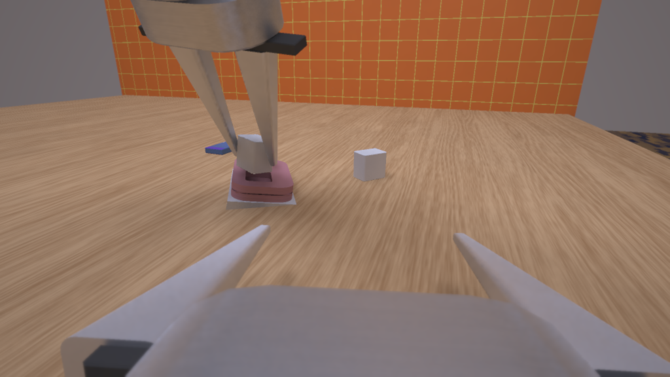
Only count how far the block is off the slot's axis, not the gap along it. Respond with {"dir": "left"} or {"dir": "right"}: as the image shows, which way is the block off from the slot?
{"dir": "left"}
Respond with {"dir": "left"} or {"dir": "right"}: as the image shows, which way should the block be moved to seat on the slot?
{"dir": "right"}
